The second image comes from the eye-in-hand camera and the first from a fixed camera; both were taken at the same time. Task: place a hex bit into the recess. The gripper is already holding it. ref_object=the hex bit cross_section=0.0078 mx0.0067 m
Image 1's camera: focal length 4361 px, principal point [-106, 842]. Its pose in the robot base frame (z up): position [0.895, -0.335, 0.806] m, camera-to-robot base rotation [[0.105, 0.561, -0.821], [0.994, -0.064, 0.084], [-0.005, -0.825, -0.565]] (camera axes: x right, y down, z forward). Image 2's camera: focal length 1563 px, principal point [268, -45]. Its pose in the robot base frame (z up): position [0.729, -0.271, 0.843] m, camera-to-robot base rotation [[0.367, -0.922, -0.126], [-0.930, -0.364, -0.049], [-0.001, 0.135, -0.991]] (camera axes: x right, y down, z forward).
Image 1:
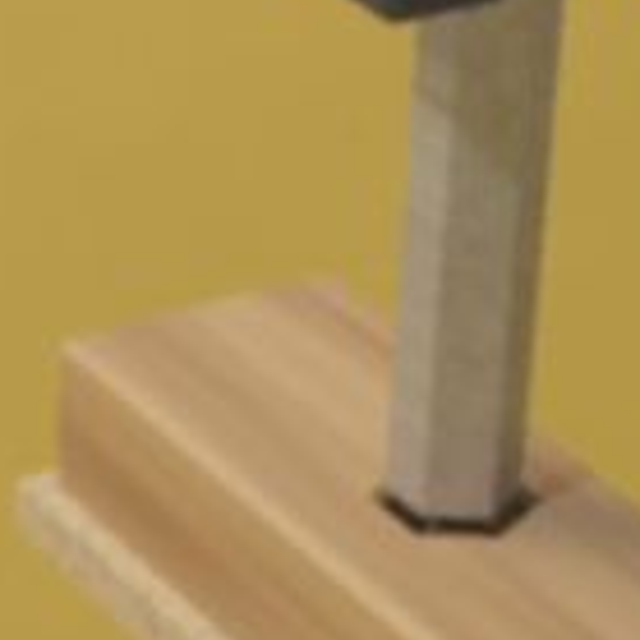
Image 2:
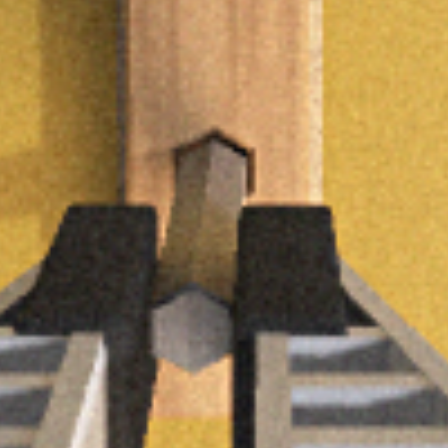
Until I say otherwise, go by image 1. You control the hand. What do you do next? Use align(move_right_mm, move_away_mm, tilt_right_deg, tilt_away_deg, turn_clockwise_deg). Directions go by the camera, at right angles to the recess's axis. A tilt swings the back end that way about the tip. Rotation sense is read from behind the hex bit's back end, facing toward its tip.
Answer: align(0.2, -0.2, 0, 0, 0)
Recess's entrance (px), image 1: [455, 498]
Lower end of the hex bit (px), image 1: [452, 494]
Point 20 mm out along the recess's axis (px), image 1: [480, 177]
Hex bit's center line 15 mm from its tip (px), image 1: [471, 256]
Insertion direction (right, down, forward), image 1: [0.01, 0.83, 0.57]
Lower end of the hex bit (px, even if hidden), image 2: [214, 174]
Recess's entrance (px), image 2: [213, 171]
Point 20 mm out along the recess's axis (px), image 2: [206, 229]
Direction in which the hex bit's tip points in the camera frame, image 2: [0.00, -0.14, 0.99]
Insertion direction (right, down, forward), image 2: [0.00, -0.13, 0.99]
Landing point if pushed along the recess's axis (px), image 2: [214, 174]
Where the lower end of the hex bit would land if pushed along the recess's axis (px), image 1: [452, 496]
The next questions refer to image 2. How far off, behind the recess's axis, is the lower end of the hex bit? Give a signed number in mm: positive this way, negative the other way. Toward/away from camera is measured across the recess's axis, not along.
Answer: 0.3
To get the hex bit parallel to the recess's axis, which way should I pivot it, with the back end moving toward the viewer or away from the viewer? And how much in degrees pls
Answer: 0.0°
